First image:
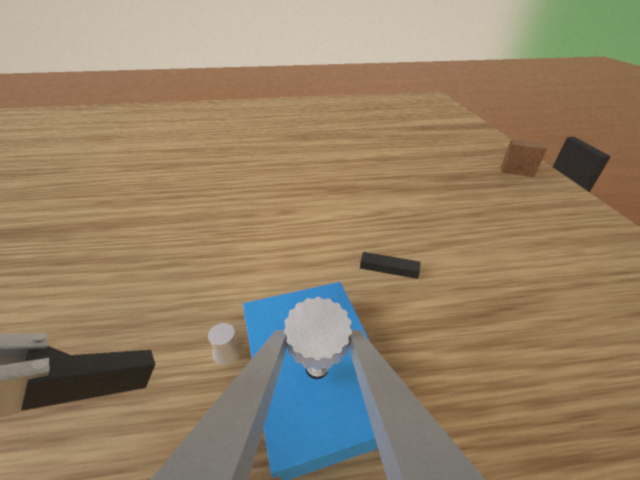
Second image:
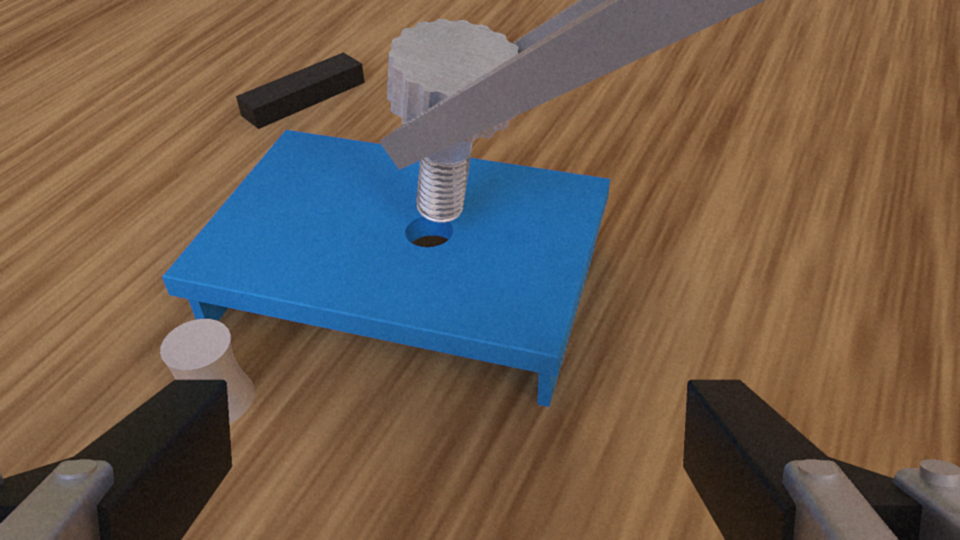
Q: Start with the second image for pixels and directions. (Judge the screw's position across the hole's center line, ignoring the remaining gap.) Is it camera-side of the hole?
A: Yes.
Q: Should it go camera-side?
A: No.
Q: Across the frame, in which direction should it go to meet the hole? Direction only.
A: left
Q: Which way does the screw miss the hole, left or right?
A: right
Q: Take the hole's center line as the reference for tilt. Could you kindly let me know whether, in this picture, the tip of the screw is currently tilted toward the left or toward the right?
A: The tip is tilted toward the left.
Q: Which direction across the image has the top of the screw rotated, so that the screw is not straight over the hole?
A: Right
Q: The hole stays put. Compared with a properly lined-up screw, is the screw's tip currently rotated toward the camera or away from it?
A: The tip is rotated 6° away from the camera.
